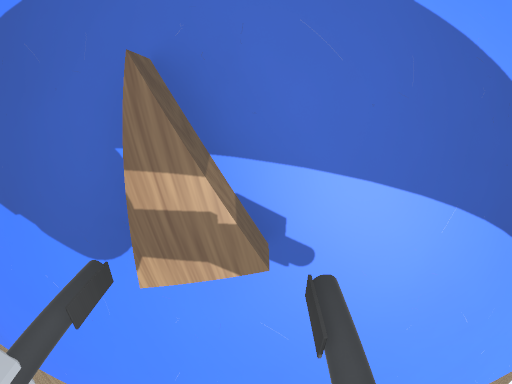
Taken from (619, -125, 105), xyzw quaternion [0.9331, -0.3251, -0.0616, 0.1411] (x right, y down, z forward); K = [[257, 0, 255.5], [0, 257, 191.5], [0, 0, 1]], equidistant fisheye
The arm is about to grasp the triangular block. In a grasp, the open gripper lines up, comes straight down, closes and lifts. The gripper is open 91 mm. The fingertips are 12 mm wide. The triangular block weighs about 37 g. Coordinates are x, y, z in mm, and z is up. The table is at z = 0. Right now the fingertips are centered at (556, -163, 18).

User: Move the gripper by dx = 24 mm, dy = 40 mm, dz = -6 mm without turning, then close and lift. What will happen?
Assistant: It's held firmly, and lifts cleanly.

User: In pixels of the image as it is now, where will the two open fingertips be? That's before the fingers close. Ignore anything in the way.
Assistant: (86, 174) and (297, 175)

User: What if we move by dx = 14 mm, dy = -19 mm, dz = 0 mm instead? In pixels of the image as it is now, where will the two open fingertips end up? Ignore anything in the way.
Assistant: (155, 287) and (353, 292)

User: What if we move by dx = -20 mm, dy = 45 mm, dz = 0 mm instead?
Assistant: (38, 222) and (199, 237)
